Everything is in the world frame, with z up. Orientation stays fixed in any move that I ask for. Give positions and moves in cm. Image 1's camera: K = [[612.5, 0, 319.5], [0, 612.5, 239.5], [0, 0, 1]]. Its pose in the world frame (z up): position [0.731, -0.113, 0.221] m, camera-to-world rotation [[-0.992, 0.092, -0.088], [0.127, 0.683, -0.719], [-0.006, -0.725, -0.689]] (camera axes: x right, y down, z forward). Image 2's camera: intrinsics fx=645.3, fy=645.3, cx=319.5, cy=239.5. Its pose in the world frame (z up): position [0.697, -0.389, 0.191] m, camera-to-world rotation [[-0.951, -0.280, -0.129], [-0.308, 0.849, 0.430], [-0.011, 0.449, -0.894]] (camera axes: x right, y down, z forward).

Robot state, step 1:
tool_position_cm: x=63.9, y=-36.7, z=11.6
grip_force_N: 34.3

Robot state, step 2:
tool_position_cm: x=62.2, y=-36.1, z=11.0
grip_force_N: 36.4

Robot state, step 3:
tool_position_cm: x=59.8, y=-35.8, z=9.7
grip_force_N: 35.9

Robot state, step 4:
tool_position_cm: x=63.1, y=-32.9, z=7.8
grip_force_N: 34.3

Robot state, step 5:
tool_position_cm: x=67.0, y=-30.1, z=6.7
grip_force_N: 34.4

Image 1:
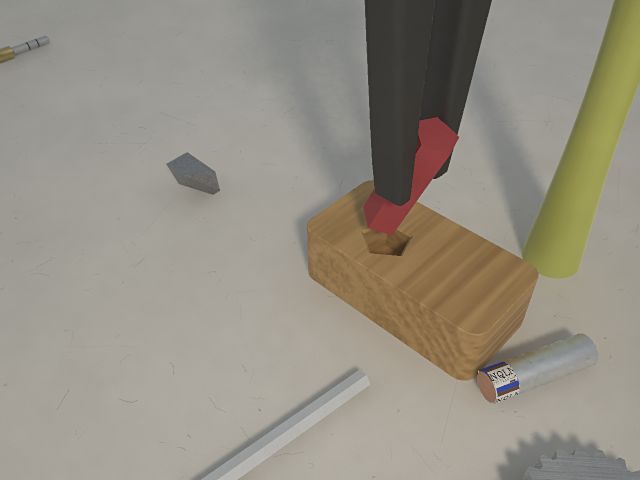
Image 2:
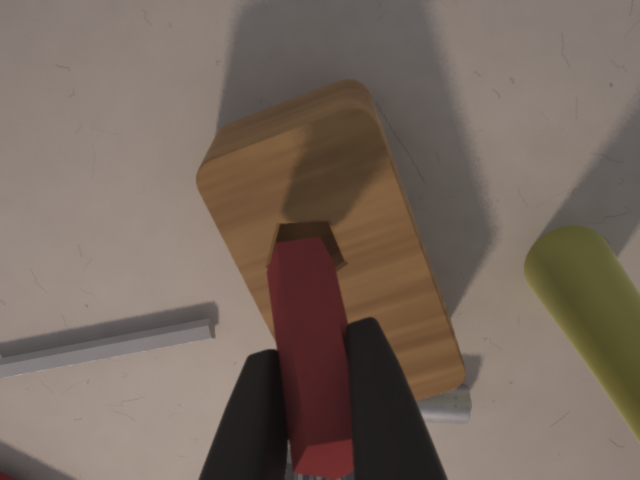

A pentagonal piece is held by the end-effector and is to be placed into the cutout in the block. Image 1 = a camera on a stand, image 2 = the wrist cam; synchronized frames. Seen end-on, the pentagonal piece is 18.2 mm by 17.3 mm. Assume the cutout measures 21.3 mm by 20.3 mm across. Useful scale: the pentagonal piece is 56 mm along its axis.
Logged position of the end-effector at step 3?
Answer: x=59.8, y=-35.8, z=9.7
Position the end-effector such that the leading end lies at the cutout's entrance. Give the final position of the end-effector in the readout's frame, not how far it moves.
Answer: x=66.8, y=-29.8, z=5.7
